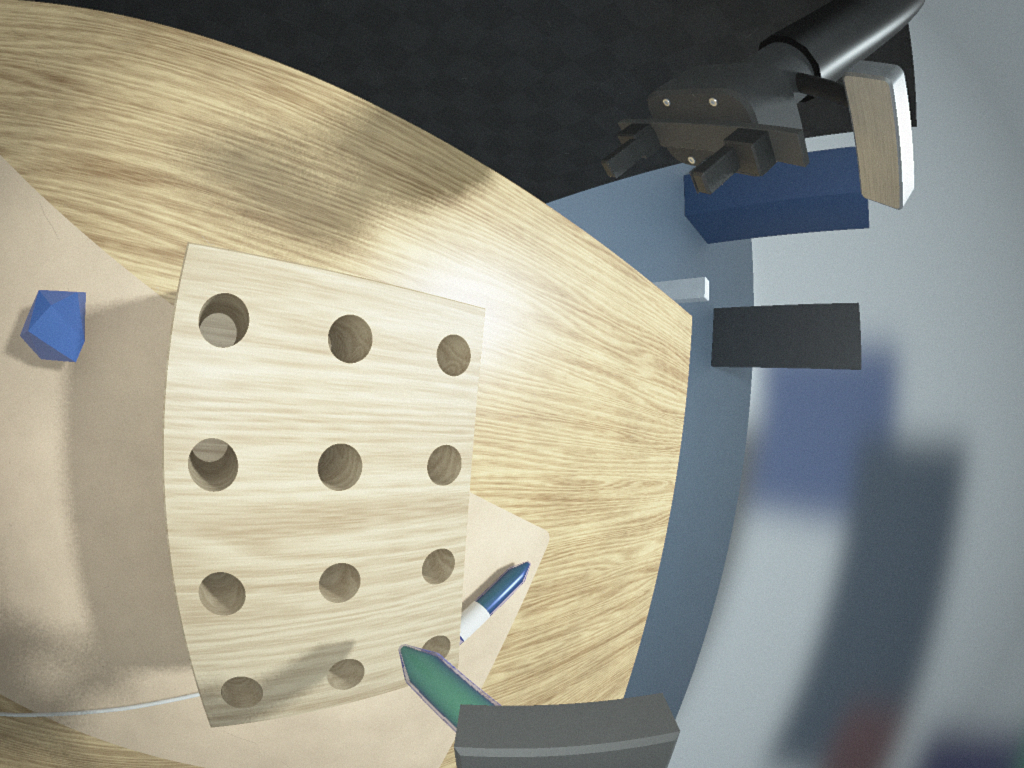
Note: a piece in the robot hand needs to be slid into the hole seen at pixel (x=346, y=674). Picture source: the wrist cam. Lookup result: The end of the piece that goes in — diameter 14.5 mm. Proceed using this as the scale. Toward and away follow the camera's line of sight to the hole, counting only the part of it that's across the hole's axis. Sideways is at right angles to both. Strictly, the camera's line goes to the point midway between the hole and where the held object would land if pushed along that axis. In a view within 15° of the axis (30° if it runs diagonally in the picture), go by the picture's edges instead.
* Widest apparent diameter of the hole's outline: 39 px
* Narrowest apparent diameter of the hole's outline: 29 px
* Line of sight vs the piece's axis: 47°
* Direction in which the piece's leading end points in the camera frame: [-0.68, -0.08, 0.73]
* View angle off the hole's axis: 43°
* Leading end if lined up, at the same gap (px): (366, 701)
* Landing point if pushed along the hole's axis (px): (380, 625)
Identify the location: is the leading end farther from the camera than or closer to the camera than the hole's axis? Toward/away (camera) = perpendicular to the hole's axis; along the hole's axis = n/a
Closer
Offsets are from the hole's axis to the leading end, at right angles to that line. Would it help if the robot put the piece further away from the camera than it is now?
Yes
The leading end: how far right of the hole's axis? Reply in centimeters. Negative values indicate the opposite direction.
+2.24
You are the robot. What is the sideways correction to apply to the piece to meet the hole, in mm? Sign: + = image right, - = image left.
-22.4 mm
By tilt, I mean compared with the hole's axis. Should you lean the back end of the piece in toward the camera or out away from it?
toward
